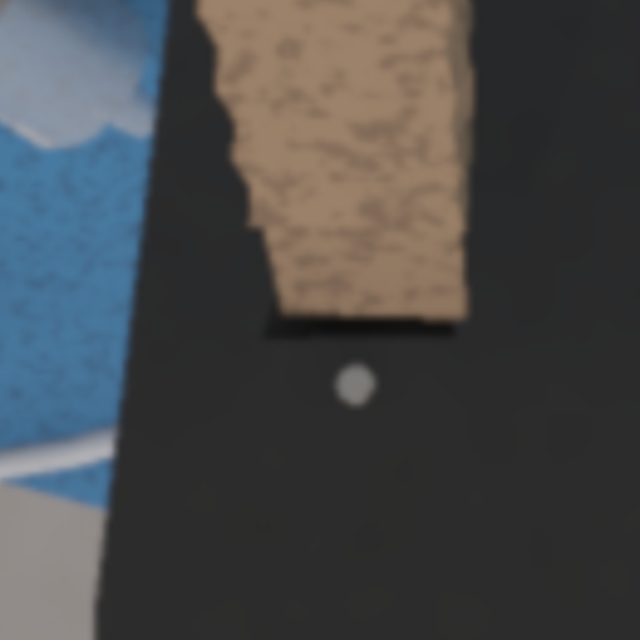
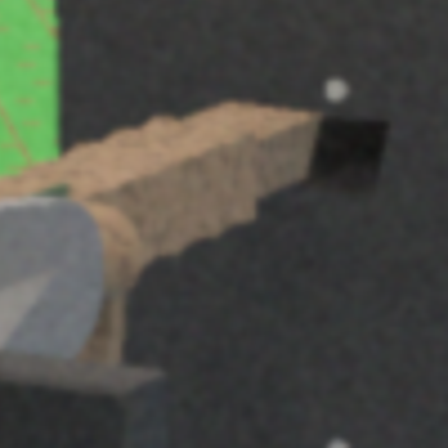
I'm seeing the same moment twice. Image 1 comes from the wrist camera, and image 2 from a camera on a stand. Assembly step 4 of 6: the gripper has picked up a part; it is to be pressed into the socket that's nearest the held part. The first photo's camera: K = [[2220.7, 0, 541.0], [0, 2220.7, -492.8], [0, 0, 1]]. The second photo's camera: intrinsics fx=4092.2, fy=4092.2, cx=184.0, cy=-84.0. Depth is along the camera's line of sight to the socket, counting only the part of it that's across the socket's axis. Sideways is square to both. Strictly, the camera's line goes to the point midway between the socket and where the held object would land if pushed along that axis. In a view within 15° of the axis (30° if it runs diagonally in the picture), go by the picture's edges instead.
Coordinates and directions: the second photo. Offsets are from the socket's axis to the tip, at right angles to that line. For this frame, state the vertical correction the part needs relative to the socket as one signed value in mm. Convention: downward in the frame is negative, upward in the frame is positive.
-4 mm
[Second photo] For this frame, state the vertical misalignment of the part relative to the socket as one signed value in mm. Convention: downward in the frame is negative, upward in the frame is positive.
+4 mm
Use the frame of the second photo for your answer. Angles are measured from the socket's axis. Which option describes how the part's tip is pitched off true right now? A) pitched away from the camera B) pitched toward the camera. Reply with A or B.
B
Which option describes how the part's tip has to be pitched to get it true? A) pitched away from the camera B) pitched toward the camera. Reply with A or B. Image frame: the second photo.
A
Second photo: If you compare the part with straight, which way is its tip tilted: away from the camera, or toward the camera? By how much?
Toward the camera, 2 degrees
